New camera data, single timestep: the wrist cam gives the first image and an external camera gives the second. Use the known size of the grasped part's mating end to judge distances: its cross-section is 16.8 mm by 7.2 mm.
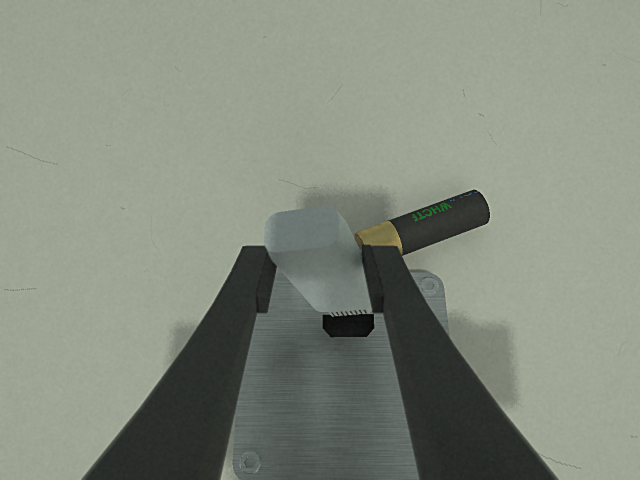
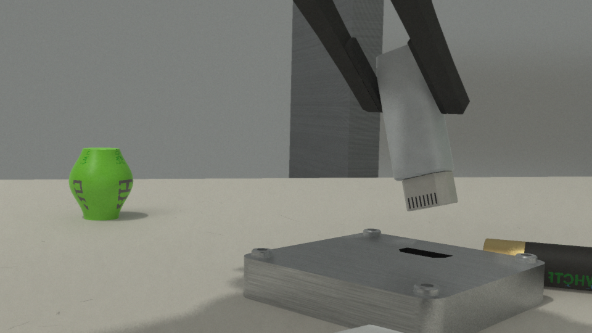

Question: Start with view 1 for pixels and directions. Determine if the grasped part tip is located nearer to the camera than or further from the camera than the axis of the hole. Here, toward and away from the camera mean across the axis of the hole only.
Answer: Further
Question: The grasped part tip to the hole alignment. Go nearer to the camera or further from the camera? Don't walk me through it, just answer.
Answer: Nearer
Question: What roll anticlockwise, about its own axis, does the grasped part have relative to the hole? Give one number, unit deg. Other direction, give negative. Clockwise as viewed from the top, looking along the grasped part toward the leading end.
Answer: 0
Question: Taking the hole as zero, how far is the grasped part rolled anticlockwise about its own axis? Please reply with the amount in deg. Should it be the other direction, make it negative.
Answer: 0
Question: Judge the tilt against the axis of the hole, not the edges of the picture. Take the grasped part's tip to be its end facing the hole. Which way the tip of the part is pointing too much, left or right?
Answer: It points too much to the right.
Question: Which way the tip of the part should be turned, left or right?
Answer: It should be turned to the left.
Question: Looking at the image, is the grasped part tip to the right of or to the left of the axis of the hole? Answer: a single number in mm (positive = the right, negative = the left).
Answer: -0.6
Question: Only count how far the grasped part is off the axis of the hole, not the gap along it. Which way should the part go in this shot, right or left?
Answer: It should go right.
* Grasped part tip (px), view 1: (350, 304)
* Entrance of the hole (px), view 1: (348, 325)
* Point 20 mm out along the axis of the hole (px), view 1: (351, 307)
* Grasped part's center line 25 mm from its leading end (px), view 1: (330, 274)
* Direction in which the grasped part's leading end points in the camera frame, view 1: [0.27, 0.43, 0.86]
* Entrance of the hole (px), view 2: (423, 253)
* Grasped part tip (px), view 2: (429, 207)
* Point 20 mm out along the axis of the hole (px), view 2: (425, 190)
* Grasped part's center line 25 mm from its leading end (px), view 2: (416, 131)
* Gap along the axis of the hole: 14.5 mm
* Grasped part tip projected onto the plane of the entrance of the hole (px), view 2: (428, 251)
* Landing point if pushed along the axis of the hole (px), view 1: (348, 317)
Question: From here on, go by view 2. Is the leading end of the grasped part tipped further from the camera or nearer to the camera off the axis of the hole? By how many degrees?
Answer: 10° nearer
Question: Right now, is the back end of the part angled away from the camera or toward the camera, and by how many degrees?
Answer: Away from the camera, 10 degrees
